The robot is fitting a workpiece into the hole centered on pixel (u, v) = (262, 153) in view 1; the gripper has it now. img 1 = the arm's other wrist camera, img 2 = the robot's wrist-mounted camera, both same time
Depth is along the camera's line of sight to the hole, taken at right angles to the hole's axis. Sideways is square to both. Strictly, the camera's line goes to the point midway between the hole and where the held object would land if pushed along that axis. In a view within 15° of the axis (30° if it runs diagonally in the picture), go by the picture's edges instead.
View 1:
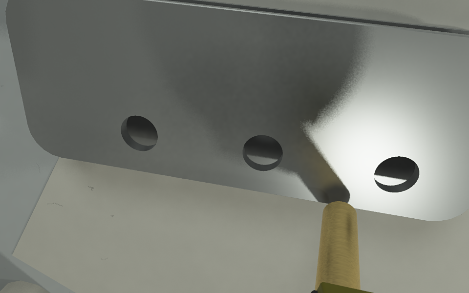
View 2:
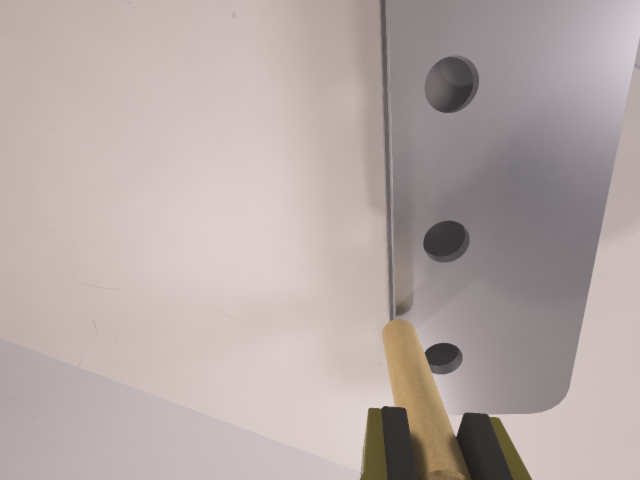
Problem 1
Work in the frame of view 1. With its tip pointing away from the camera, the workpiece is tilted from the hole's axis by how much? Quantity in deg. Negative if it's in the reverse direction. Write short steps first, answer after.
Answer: Tip at x=339, y=214
30 mm back along its center line: x=338, y=260
If it were straight, that would be at x=348, y=263
The difference has a component of 1.6 px nearer to the camera
At about 1.98 px/mm, that's 1.6 / 1.98 = 0.8 mm
Its rear end leans asin(0.8 / 30) = 2° that way, so its tip points further from the camera
So: 2

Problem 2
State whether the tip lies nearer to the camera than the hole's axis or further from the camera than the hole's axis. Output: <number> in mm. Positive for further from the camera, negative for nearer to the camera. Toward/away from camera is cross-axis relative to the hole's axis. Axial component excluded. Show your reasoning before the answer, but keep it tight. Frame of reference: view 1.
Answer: View 1: tip at x=339, y=214, hole at x=262, y=153
View 2: tip at x=398, y=333, hole at x=446, y=242
Let g be the gap along the axis, d the offset away from view 1's camera, and s the offset to the right in view 1
s ≈ 34.2 mm
In view 1 it looks 20.3 mm out along the axis: 0.47 g + 0.86 d - 0.21 s = 20.3
In view 2 it looks 23.0 mm out along the axis: 0.45 g - 0.31 d + 0.84 s = 23.0
Solving: g = 6.7 mm, d = 28.3 mm
So: 28.3

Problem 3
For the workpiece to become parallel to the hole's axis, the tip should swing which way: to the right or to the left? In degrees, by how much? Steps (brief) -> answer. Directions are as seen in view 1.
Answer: Tip at x=339, y=214
30 mm back along its center line: x=338, y=260
If it were straight, that would be at x=348, y=263
The difference has a component of 10.3 px to the left
At about 2.76 px/mm, that's 10.3 / 2.76 = 3.7 mm
Its rear end leans asin(3.7 / 30) = 7° that way, so its tip points to the right
So: 7° left

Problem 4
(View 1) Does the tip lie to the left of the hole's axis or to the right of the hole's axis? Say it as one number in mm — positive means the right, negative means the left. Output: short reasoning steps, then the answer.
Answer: Tip at x=339, y=214, hole at x=262, y=153
Gap along the axis ≈ 7.2 mm
Pushed straight in, it lands at x=337, y=204
Its miss has a component of 74.5 px to the right
Scale that way ≈ 2.18 px/mm
Offset = 74.5 / 2.18 = 34.2 mm
So: 34.2
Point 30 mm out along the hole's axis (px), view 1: x=255, y=189
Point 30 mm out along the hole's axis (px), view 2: x=469, y=276
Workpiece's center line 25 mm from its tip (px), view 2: x=408, y=367
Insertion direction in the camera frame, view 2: [0.06, -0.37, 0.93]
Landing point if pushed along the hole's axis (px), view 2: x=396, y=324

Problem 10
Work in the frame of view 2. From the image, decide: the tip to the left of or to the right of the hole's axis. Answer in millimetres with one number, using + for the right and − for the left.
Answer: -32.3

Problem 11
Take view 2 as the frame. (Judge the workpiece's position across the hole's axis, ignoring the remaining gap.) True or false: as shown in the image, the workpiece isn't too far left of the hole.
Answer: False
